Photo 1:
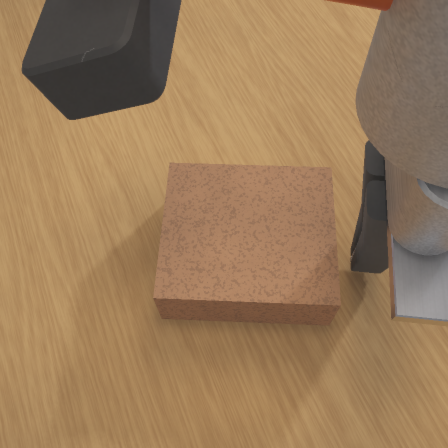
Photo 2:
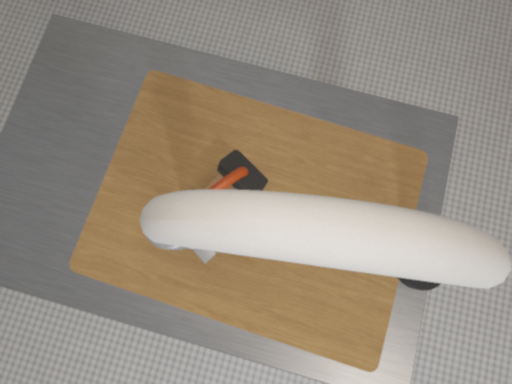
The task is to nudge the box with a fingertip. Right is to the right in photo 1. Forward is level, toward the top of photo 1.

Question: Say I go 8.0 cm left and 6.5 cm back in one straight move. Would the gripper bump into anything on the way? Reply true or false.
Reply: true
